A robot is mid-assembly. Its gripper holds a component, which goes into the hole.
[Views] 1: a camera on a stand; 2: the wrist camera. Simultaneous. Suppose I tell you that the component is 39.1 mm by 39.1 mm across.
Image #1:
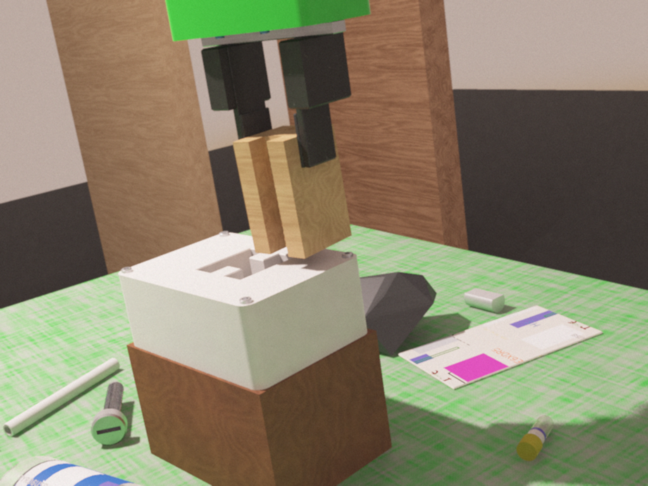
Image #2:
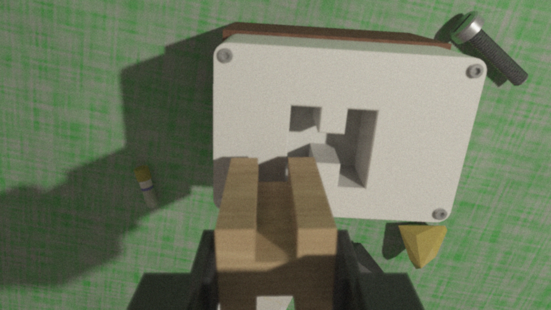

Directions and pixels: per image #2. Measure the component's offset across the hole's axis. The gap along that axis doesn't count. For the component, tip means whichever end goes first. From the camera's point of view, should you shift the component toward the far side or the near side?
The near side
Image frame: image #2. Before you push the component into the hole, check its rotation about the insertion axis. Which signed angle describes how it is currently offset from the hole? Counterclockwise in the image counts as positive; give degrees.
+3°
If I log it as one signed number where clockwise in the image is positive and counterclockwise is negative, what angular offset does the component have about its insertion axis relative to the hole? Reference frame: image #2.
-3°
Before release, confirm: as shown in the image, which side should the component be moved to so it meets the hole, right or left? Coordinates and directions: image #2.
Right
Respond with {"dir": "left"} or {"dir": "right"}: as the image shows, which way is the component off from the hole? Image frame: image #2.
{"dir": "left"}
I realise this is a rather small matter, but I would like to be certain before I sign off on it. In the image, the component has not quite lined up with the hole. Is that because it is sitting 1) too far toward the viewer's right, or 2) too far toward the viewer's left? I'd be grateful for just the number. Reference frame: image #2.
2
